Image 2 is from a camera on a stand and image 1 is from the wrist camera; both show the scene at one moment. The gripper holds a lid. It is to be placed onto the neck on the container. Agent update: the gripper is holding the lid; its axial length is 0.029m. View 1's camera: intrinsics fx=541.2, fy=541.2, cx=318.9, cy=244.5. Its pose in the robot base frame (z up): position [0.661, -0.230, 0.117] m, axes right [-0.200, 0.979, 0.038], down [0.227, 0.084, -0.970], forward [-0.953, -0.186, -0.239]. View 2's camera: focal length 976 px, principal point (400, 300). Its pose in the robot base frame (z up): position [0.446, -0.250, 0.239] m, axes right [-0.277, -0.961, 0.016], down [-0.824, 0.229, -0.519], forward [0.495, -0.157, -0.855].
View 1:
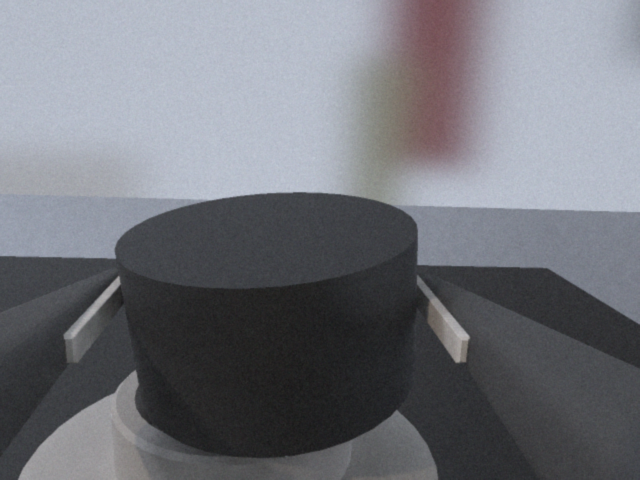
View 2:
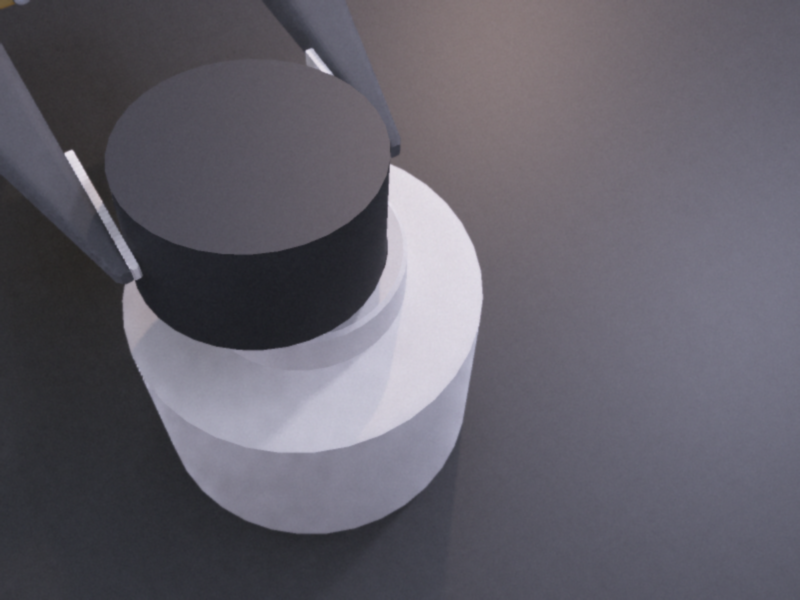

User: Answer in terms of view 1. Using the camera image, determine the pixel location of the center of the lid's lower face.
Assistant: (279, 365)
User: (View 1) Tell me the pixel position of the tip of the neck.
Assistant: (236, 386)
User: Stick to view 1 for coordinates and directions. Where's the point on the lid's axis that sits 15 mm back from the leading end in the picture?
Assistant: (274, 296)
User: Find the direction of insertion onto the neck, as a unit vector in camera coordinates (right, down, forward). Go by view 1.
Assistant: [-0.04, 0.97, 0.24]
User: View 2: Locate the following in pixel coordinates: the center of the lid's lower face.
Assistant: (260, 248)
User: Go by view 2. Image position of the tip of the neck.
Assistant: (298, 247)
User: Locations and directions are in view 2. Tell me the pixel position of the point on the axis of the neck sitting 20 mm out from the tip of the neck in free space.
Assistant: (291, 190)
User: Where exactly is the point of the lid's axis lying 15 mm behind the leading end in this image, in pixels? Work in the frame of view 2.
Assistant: (254, 198)
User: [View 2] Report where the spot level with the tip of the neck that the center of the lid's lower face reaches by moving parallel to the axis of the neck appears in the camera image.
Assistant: (262, 261)
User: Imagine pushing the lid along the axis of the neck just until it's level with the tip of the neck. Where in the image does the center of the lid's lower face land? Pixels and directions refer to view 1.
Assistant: (279, 388)
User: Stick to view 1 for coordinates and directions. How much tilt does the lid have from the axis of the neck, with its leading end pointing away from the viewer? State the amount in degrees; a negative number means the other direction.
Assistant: 5
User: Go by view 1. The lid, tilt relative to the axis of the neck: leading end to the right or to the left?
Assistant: right
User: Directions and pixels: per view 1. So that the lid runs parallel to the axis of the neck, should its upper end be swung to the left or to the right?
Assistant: right
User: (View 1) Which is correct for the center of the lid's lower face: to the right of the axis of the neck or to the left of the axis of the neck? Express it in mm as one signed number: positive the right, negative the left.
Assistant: 8.5
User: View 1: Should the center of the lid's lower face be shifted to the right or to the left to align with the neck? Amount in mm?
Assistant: 8.5 mm left
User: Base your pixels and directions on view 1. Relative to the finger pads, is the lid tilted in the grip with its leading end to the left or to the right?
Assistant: right
